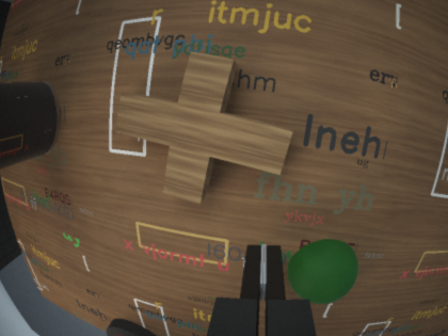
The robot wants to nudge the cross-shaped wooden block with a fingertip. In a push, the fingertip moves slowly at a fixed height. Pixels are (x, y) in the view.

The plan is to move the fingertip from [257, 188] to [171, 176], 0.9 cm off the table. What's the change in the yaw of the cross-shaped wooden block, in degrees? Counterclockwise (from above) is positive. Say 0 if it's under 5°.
-35
